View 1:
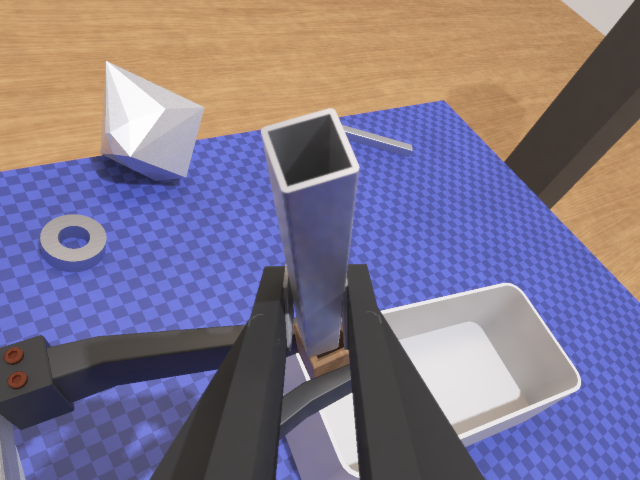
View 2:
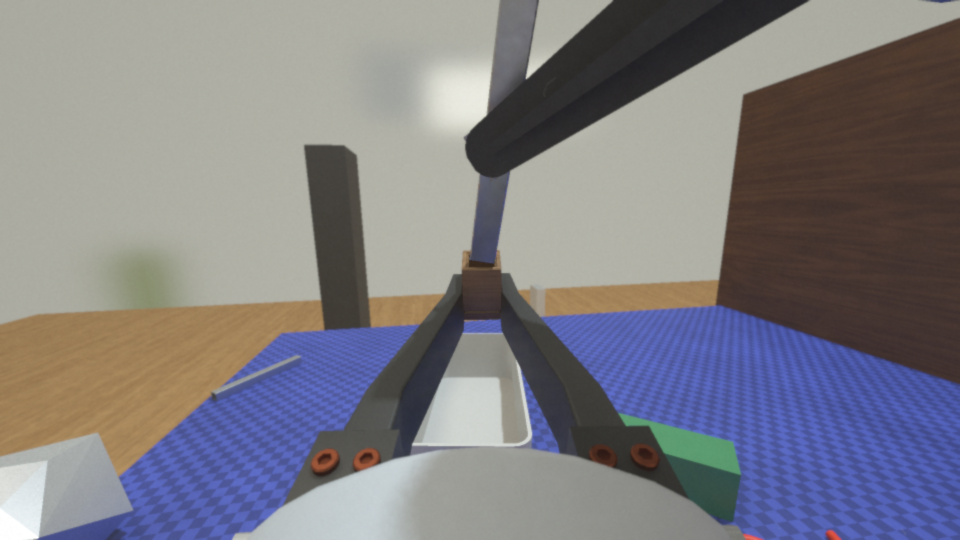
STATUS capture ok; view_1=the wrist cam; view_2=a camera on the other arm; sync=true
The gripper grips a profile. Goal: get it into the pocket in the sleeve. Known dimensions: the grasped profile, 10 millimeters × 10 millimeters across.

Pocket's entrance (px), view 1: (326, 336)
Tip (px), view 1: (318, 337)
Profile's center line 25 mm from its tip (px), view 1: (317, 316)
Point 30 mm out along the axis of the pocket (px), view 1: (325, 295)
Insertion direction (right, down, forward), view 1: [0.01, 0.51, 0.86]
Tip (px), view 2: (483, 254)
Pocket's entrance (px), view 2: (481, 259)
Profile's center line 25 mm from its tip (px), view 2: (491, 196)
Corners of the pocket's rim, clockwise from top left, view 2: (468, 253), (493, 252), (494, 265), (468, 266)
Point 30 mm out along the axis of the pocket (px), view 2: (480, 188)
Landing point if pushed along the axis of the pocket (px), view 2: (483, 262)
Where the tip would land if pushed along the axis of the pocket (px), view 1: (318, 341)

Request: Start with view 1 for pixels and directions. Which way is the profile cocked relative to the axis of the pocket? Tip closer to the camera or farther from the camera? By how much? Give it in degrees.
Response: 8° farther

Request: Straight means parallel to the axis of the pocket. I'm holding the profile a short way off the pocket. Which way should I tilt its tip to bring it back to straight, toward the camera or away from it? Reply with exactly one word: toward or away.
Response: toward

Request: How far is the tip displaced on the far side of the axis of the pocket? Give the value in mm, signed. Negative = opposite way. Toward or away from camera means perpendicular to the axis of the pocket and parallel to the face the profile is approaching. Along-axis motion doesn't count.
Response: -1.8

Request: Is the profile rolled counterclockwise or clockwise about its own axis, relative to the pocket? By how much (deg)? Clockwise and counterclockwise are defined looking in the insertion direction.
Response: 6° clockwise

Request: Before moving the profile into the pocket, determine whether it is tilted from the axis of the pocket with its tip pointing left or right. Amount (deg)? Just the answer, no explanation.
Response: 0°

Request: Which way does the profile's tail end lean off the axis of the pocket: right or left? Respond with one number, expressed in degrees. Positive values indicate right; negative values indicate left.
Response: 0

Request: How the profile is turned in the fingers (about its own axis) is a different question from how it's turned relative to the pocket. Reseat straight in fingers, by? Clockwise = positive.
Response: +18°

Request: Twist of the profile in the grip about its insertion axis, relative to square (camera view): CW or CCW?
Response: CCW

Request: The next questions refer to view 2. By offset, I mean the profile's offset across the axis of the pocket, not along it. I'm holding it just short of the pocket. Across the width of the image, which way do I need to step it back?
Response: To the left.
